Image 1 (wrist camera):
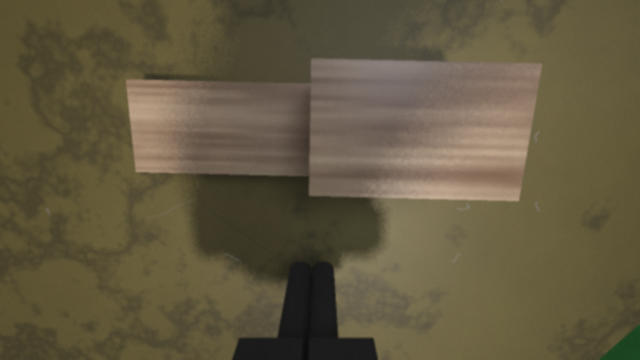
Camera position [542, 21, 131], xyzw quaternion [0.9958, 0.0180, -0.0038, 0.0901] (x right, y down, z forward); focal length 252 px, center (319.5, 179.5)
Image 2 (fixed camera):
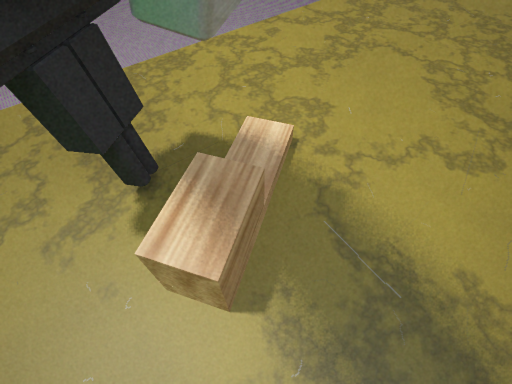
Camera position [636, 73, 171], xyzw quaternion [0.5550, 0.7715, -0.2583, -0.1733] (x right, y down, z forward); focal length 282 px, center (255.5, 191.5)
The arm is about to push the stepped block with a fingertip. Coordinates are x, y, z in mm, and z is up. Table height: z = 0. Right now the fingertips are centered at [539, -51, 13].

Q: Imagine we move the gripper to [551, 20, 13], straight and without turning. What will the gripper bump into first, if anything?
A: The stepped block

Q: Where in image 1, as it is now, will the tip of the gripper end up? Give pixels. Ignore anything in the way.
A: [341, 136]

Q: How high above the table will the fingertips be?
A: 13 mm

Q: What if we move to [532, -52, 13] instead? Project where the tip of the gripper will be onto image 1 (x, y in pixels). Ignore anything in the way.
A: [299, 279]

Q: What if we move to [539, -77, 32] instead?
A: [308, 351]
